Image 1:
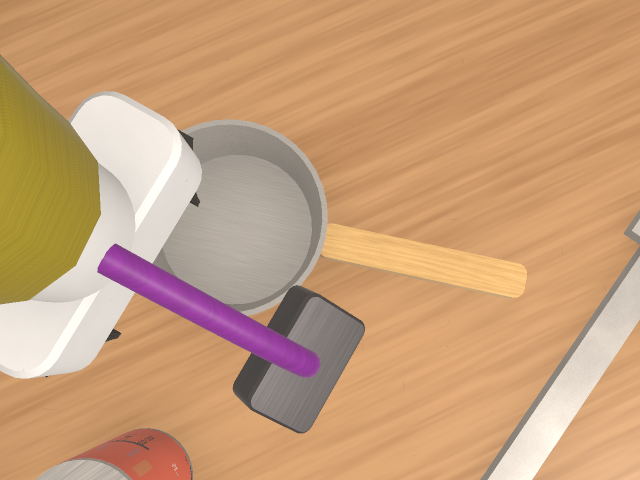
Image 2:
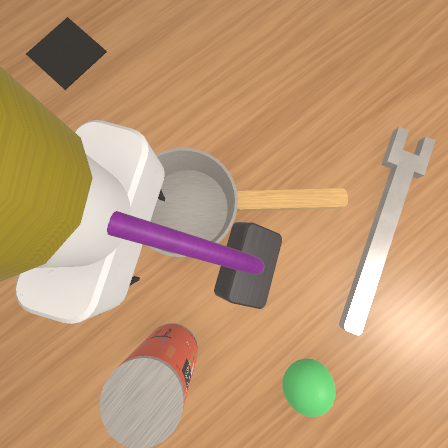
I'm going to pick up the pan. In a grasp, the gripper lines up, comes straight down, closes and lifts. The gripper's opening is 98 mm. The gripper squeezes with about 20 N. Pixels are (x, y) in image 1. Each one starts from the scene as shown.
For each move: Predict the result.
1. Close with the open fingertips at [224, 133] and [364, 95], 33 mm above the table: A finger hits the pan on the way in.
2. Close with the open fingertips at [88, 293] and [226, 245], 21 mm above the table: The body of the gripper hits the can on the way in.
